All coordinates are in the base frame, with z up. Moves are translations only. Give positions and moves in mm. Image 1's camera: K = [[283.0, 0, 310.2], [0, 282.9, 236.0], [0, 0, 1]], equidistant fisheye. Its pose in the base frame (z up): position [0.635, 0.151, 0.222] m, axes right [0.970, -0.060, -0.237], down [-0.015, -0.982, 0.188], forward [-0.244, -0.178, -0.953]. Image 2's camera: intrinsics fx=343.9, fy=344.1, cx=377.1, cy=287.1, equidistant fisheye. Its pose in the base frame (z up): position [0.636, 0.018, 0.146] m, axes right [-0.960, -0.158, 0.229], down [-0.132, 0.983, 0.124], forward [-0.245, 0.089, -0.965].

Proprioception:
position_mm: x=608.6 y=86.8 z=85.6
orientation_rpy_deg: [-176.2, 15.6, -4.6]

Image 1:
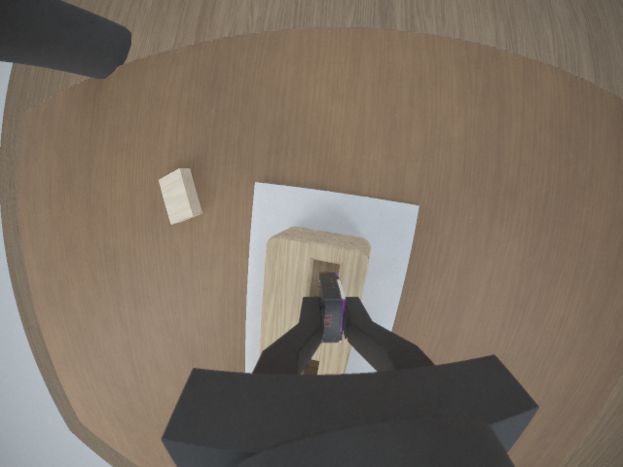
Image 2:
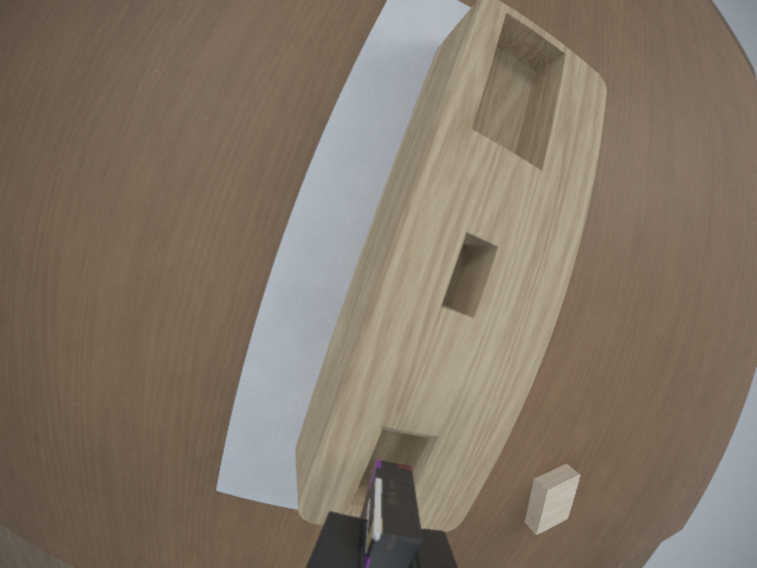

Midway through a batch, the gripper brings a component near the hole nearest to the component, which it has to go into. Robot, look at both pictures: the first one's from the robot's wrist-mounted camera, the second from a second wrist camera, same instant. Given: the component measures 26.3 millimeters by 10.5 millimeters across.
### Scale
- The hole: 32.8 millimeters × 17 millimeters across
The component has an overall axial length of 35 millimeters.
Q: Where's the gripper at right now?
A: x=608.6 y=86.8 z=85.6

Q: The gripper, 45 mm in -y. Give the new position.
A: x=608.6 y=41.8 z=85.6
